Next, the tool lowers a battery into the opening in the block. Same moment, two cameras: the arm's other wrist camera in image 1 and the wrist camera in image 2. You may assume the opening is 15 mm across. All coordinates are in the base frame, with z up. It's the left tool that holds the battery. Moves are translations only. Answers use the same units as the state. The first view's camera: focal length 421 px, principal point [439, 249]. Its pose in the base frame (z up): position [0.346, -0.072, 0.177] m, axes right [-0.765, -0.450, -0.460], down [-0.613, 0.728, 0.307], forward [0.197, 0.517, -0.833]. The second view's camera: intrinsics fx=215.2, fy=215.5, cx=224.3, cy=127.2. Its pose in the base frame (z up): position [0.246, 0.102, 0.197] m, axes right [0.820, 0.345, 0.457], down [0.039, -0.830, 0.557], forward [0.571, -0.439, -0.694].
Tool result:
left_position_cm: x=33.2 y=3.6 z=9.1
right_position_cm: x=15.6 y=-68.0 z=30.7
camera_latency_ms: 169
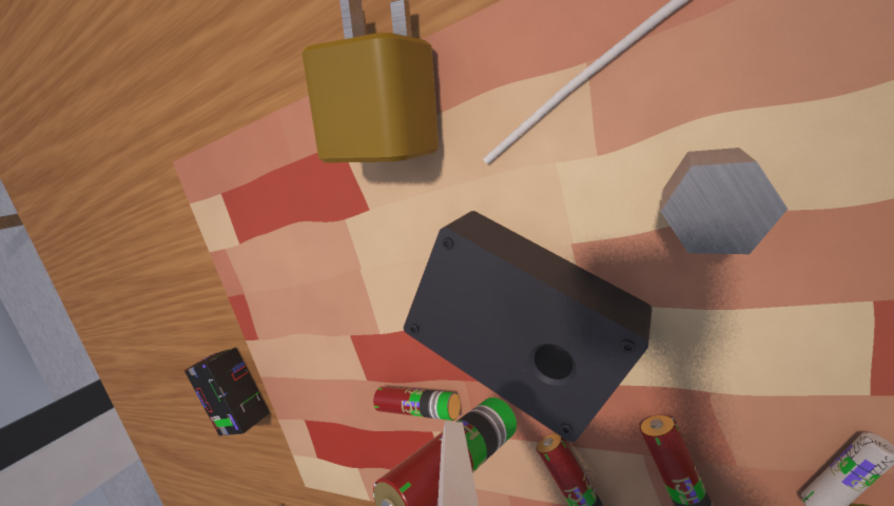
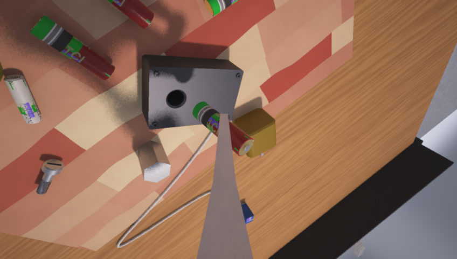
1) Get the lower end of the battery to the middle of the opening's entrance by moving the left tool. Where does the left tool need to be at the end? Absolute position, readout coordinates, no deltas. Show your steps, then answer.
Now at x=33.2 y=3.6 z=9.1
Move by x=-0.7 y=-0.9 z=-3.2
x: 33.2 - 0.7 = 32.5
y: 3.6 - 0.9 = 2.7
z: 9.1 - 3.2 = 5.9
So: x=32.5 y=2.7 z=5.9
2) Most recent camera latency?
169 ms
